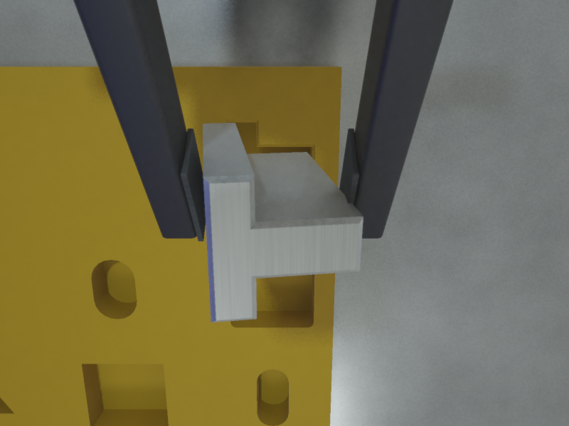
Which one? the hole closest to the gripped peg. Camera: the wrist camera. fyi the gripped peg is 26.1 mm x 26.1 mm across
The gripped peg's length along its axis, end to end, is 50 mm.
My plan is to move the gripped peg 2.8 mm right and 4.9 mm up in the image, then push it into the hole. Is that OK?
No. That move goes the wrong way. Swing the gripped peg's rear end 9° left and 3° up in the image, pivoting on its tip. Move the gripped peg 2.8 mm right and 4.9 mm down in the image. Then guide it straight in.
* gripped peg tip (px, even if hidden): [256, 172]
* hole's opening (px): [270, 164]
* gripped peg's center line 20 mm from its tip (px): [265, 196]
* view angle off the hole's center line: 12°
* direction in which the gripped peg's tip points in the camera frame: [-0.15, -0.34, 0.93]
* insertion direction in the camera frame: [0.00, -0.29, 0.96]
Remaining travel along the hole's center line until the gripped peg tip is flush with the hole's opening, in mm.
Hard to tell from nearly end-on: about 22 to 39 mm. A side view would help.
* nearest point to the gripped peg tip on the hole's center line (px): [267, 190]
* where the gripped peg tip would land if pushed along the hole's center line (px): [262, 149]
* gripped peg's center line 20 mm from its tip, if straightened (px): [251, 191]
